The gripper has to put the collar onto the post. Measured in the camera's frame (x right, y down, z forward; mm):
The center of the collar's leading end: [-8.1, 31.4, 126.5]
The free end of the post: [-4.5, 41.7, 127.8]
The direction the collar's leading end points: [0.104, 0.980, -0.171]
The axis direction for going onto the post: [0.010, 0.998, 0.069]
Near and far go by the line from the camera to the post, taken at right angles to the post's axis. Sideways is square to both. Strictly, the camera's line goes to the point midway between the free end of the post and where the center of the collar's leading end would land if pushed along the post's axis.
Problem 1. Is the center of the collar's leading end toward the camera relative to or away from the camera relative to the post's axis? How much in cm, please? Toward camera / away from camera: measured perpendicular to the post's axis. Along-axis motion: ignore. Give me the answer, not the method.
0.03 cm toward

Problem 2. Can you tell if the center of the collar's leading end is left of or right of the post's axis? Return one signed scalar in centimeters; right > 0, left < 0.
-0.35

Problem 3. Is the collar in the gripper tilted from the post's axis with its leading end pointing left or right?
right

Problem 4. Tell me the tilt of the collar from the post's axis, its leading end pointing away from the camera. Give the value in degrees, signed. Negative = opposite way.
-14.1
